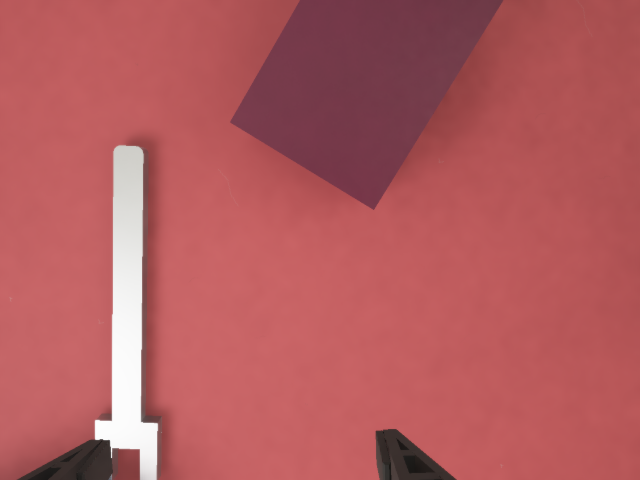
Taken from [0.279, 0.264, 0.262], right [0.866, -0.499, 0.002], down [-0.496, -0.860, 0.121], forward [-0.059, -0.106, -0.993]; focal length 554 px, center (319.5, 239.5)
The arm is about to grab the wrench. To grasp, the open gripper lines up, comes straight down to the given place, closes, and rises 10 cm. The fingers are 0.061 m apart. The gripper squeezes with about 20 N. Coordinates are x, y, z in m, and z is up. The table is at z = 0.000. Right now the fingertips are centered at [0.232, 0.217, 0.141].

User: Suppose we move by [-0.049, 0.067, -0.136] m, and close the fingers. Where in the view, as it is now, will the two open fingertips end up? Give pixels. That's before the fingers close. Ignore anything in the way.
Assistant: [53, 239] and [184, 235]

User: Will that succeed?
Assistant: Yes

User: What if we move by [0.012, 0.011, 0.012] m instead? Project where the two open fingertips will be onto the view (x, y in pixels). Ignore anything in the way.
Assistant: [110, 412] and [406, 402]

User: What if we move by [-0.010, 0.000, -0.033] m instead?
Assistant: [125, 414] and [334, 407]

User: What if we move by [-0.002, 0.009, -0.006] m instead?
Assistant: [93, 416] and [346, 407]
